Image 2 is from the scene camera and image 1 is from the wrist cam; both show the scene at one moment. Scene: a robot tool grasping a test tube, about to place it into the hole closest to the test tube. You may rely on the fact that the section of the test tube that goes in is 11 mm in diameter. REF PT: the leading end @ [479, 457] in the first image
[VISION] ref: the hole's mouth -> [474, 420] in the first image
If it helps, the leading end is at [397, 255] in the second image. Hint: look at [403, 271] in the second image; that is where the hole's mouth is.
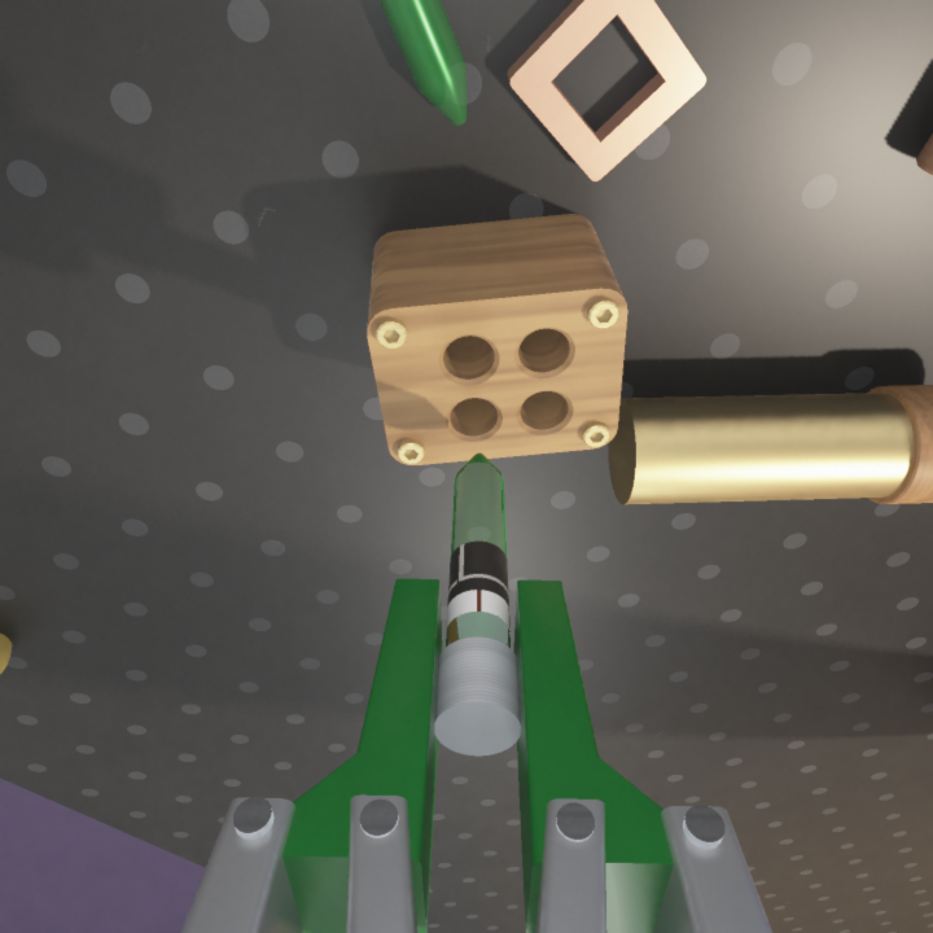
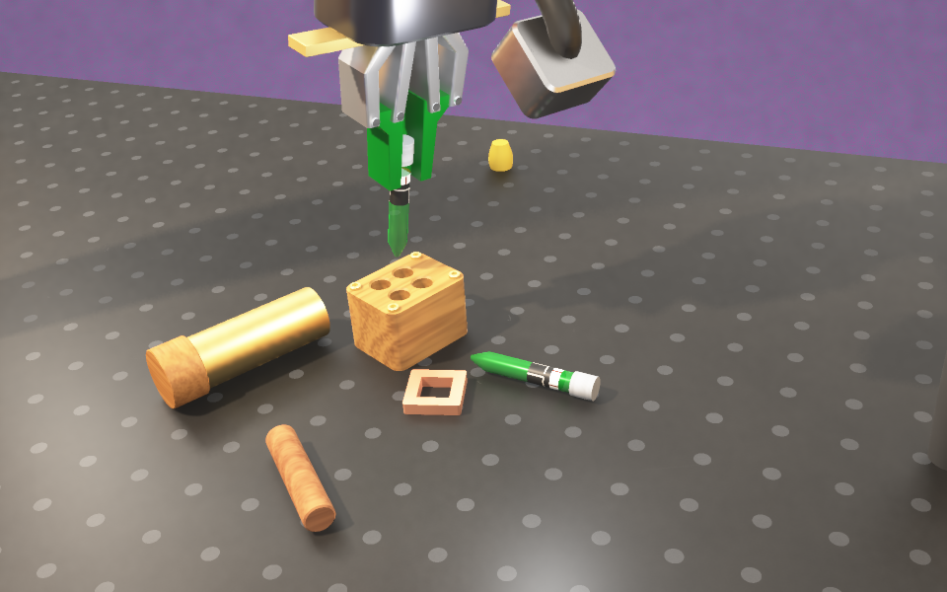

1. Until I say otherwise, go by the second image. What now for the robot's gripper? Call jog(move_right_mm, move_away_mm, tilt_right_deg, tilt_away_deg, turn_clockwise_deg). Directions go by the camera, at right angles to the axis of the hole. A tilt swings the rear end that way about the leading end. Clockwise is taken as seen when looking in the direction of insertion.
jog(2.6, -2.9, -8, 4, 0)
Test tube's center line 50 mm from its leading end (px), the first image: [478, 613]
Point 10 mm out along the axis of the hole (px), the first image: [477, 446]
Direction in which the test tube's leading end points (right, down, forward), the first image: [0.03, -0.57, 0.82]
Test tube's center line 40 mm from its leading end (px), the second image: [399, 195]
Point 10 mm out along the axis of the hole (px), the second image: [401, 257]
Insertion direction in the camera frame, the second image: [0.06, 0.84, 0.53]
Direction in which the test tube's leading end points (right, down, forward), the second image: [-0.08, 0.81, 0.57]
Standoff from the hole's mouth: 9.6 mm
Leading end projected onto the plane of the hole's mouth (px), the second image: [398, 270]
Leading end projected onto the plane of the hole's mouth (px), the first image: [476, 432]
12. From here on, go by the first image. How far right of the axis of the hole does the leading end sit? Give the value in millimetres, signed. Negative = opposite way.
+0.3
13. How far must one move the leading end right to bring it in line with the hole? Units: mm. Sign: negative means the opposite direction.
-0.3
